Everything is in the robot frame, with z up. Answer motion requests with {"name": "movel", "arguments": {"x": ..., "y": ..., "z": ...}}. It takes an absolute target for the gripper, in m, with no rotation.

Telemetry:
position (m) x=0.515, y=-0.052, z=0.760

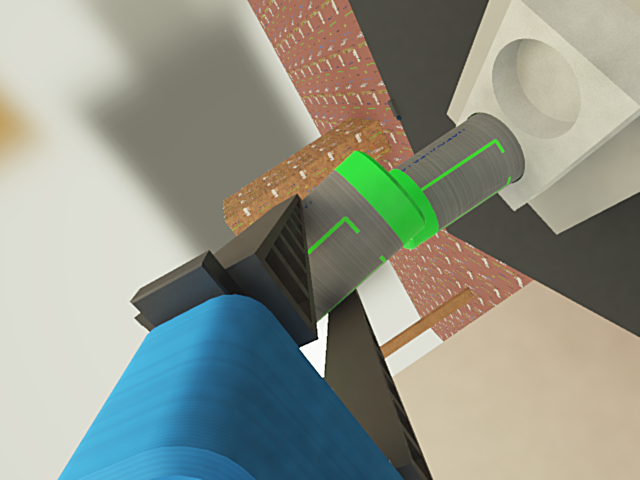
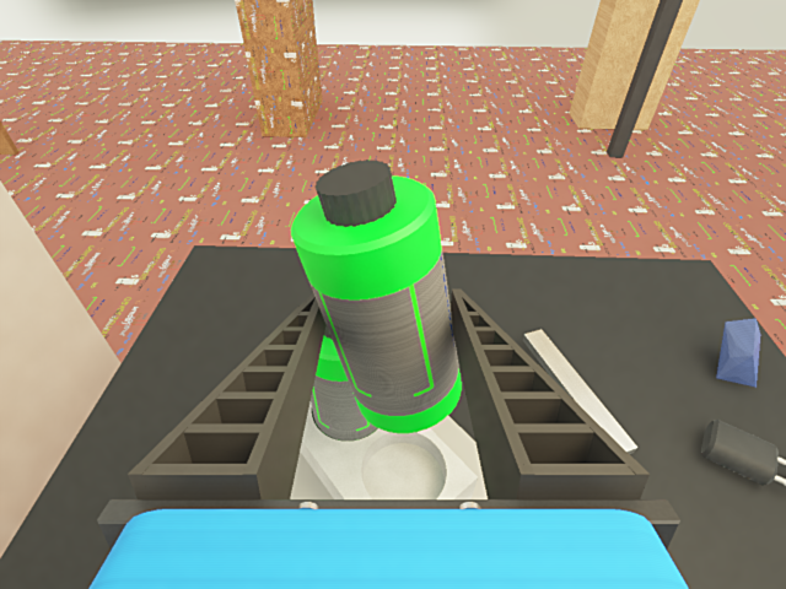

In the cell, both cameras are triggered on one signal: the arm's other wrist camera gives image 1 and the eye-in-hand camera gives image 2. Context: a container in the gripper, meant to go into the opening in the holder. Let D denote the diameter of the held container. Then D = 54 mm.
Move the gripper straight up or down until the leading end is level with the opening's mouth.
{"name": "movel", "arguments": {"x": 0.515, "y": -0.052, "z": 0.668}}

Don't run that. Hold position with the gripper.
{"name": "movel", "arguments": {"x": 0.515, "y": -0.052, "z": 0.760}}
